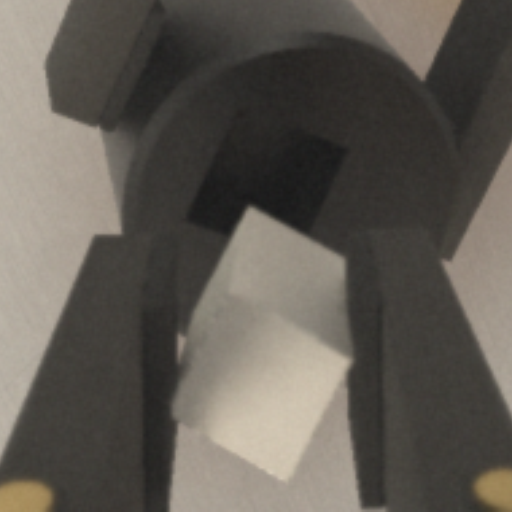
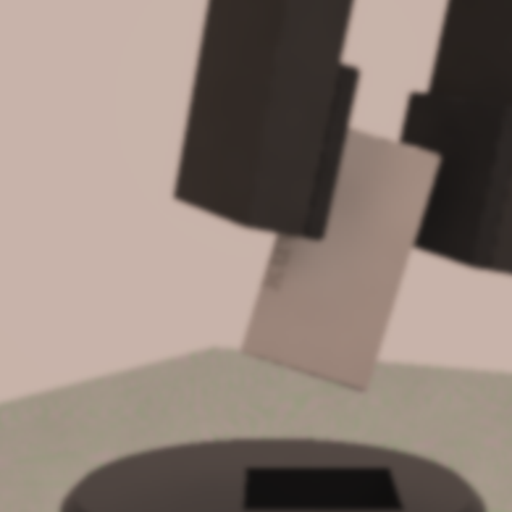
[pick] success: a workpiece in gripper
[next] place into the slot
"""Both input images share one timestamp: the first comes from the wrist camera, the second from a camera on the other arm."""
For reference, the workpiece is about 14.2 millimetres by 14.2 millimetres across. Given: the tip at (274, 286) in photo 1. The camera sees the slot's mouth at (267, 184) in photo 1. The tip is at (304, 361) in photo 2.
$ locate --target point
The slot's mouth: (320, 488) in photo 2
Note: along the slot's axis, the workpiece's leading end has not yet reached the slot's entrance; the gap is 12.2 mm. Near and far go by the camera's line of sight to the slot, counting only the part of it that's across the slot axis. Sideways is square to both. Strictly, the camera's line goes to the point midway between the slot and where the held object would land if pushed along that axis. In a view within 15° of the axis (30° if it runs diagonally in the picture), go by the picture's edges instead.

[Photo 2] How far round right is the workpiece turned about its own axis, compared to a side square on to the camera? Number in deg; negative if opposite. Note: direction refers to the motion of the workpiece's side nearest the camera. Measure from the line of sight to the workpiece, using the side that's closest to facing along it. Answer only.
2.0

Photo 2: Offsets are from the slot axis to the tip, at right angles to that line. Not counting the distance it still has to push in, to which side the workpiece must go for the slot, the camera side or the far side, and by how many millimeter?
To the camera side, 7.1 mm.

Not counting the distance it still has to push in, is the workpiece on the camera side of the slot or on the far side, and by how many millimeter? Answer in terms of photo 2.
On the far side, 7.1 mm.

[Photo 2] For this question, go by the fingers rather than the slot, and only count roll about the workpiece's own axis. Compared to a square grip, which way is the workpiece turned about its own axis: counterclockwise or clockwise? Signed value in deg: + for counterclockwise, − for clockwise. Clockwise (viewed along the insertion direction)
-28.6

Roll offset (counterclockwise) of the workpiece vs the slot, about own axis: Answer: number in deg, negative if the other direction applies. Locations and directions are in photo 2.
-2.5

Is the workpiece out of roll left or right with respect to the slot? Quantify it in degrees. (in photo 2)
left, 2.5 degrees
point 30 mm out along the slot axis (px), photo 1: (324, 306)
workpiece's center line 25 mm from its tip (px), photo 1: (259, 380)
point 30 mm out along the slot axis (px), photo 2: (320, 205)
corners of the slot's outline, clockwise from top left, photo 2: (246, 467), (389, 467), (404, 510), (242, 510)
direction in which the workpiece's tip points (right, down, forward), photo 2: [-0.30, 0.95, 0.00]
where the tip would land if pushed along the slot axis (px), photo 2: (304, 470)
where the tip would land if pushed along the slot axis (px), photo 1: (254, 238)
